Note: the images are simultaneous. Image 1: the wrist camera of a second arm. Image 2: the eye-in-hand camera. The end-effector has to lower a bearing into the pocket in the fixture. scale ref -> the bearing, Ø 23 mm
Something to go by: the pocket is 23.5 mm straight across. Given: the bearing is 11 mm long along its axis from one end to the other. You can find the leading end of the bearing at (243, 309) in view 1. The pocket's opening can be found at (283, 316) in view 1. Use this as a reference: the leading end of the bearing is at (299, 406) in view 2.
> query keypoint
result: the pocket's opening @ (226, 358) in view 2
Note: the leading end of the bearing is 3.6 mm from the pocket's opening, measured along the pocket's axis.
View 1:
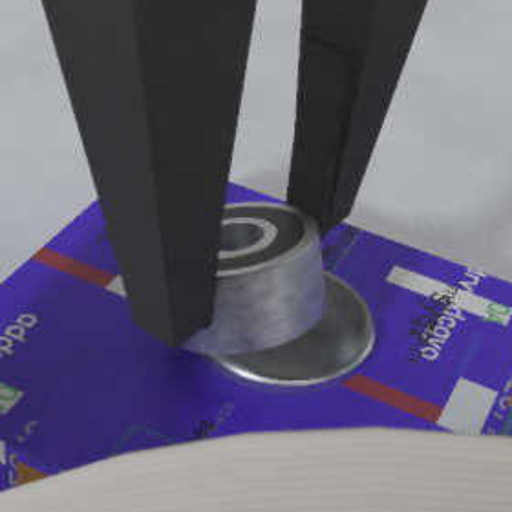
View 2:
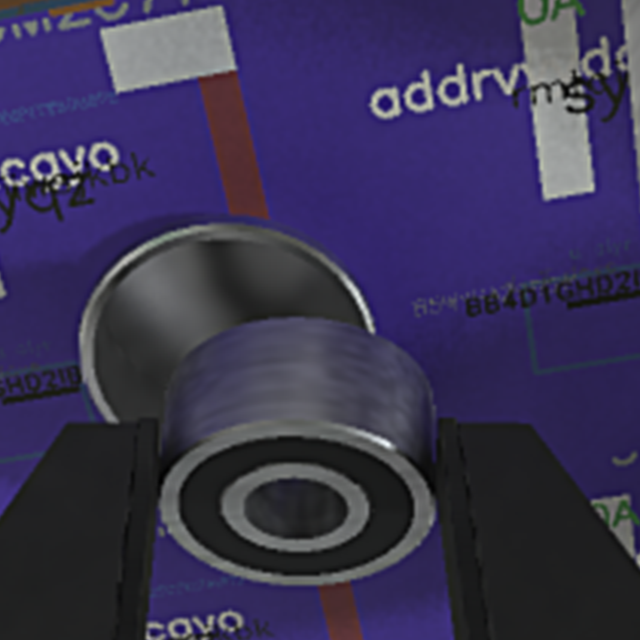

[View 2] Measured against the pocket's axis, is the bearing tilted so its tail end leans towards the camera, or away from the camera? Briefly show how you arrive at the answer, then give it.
If it were straight, the bearing would be seen about 33° from end-on
It's seen about 51° from end-on
Its tail end leans 51 - 33 = 18° away from the camera, so its leading end points towards the camera
Final answer: Away

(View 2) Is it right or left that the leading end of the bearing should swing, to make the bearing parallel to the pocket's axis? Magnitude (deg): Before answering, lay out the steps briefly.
Leading end at (299, 406)
10 mm back along its center line: (296, 500)
If it were straight, that would be at (300, 474)
The difference has a component of 4.1 px left
At about 12.2 px/mm, that's 4.1 / 12.2 = 0.3 mm
Its tail end leans asin(0.3 / 10) = 2° that way, so its leading end points right
Final answer: 2 degrees left

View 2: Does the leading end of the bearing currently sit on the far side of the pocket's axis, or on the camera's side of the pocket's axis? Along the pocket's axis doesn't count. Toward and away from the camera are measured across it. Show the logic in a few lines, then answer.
View 2: leading end at (299, 406), pocket at (226, 358)
View 1: leading end at (243, 309), pocket at (283, 316)
Let g be the gap along the axis, d the offset away from view 2's camera, and s the offset to the right in view 2
s ≈ 6.3 mm
In view 2 it looks 3.9 mm out along the axis: 0.53 g + 0.85 d - 0.03 s = 3.9
In view 1 it looks 0.2 mm out along the axis: 0.76 g + 0.35 d - 0.55 s = 0.2
Solving: g = 3.7 mm, d = 2.5 mm
Final answer: Far side
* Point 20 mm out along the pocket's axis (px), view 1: (298, 200)
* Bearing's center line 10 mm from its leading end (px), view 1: (233, 243)
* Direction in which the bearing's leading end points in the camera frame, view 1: [0.12, 0.94, 0.31]
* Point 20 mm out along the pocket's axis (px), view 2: (221, 493)
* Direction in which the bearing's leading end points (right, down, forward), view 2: [0.06, -0.78, 0.62]
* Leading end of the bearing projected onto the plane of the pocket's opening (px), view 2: (298, 384)
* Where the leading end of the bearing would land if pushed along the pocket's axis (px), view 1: (240, 330)

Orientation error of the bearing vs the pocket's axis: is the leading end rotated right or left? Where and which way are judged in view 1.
Right

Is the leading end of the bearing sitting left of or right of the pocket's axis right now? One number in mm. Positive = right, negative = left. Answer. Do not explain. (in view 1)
-5.7

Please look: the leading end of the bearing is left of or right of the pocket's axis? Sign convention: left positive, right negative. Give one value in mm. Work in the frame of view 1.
5.7

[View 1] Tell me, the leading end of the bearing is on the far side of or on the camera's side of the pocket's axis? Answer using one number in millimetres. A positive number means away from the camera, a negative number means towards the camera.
-3.8
